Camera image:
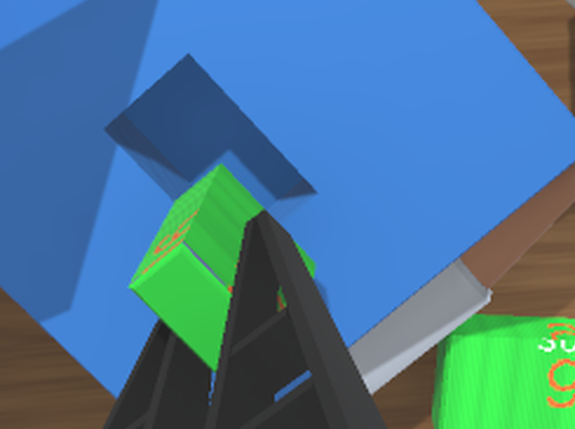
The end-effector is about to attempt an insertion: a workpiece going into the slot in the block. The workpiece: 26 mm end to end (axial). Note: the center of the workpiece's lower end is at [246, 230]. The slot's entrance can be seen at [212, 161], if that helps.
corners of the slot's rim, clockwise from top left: [103, 128], [188, 52], [318, 193], [234, 264]
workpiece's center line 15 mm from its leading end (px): [228, 280]
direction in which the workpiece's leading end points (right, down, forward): [0.08, -0.31, 0.95]
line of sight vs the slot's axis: 16°
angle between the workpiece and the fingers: 7°
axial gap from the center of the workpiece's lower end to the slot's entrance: 3 mm
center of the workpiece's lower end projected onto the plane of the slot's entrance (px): [247, 224]

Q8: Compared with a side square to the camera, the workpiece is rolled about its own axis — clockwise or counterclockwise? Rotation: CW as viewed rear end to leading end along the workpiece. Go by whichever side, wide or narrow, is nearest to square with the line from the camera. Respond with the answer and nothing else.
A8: clockwise

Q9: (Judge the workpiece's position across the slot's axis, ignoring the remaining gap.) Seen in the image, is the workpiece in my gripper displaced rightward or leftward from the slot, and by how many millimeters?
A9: Rightward, 6 mm

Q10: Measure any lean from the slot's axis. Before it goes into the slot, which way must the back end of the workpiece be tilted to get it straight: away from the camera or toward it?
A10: The back end must be tilted 6° toward the camera.

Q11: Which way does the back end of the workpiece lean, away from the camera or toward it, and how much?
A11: Away from the camera, 6 degrees.

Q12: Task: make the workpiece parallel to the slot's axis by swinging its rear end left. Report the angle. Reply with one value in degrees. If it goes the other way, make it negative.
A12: -5

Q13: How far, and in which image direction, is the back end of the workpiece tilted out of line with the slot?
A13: 5° to the left

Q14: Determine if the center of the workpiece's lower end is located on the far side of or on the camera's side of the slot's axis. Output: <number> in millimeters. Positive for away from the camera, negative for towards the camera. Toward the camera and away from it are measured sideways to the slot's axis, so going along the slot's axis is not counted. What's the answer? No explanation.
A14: +8
